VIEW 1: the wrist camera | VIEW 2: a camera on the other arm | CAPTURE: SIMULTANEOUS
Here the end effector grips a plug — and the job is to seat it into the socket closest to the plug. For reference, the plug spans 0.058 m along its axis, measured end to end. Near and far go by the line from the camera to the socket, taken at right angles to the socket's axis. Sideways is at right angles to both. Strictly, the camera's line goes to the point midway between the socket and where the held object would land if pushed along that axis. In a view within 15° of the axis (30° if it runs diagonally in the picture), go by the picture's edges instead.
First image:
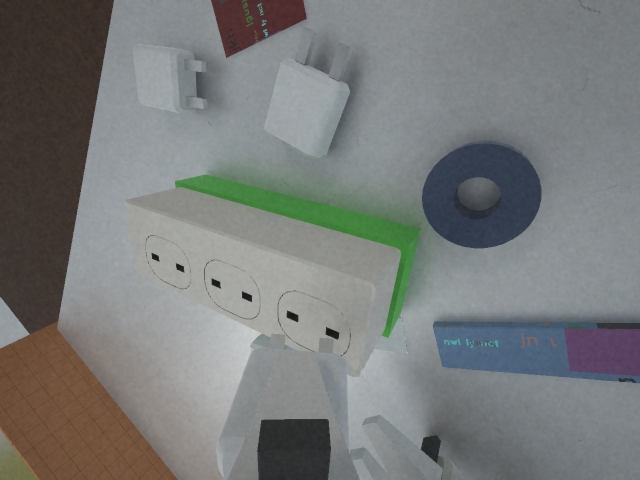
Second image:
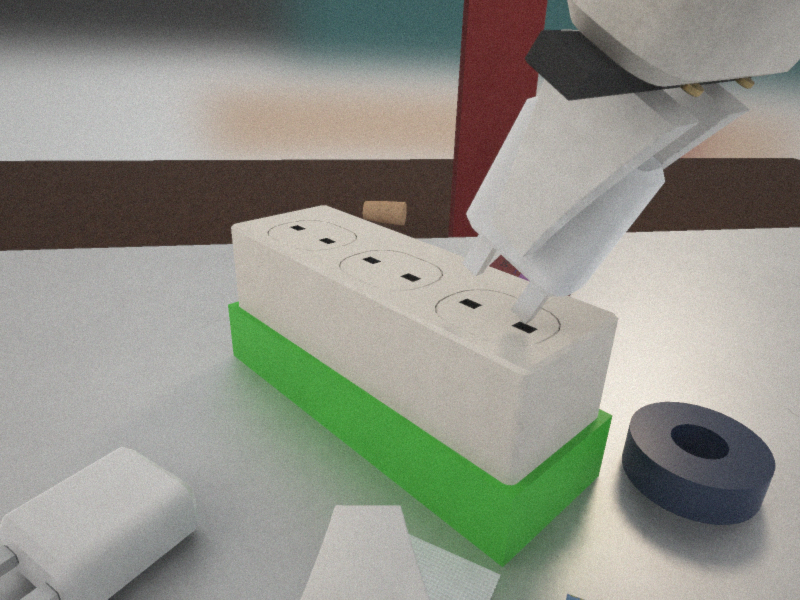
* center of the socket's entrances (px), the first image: [311, 324]
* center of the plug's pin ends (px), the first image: [302, 338]
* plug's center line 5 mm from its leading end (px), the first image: [301, 346]
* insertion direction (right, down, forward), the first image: [0.47, -0.34, 0.81]
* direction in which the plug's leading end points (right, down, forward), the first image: [0.05, -0.38, 0.92]
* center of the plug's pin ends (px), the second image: [495, 292]
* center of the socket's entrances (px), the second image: [496, 315]
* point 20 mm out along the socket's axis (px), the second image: [502, 257]
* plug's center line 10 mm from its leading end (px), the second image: [510, 269]
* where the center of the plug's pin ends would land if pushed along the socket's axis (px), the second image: [493, 317]
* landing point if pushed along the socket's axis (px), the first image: [311, 328]
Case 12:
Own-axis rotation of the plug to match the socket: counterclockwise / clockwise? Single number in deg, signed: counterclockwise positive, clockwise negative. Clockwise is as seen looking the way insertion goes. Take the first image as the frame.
-2.2
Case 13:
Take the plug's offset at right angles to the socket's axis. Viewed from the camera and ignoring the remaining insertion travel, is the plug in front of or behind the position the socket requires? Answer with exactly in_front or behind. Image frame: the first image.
behind
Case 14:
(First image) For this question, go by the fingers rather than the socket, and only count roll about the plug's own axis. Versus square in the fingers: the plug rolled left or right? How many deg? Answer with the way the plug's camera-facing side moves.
0.4° right
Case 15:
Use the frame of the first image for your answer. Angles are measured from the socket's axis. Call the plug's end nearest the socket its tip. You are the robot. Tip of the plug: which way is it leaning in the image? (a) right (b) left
b
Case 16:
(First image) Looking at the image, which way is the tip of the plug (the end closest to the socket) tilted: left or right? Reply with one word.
left
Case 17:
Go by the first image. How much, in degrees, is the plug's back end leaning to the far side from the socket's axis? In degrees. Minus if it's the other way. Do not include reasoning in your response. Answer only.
-14.5
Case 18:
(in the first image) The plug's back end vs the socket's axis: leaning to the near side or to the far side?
near side
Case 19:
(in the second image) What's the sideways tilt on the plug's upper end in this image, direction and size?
Right, 21.7°
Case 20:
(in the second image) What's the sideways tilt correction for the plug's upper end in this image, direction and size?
Left, 21.7°
